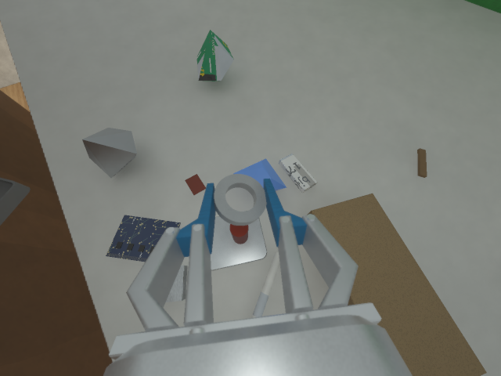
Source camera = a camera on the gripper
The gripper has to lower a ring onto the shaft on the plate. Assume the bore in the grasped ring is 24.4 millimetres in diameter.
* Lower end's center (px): [239, 200]
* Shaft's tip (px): [239, 227]
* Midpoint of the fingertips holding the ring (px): [239, 189]
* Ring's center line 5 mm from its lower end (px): [240, 198]
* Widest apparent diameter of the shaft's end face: 19 px
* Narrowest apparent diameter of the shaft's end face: 18 px
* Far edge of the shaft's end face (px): [237, 218]
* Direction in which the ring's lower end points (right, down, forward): [-0.25, 0.47, 0.85]
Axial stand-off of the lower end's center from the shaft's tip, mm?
Hard to tell when looking along the axis: probably 36 to 55 mm. A side view would settle it.
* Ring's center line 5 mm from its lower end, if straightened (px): [239, 198]
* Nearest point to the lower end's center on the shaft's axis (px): [236, 214]
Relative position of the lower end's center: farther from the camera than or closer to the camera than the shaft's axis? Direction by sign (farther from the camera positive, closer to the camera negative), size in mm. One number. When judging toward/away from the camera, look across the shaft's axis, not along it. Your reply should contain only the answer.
10.8
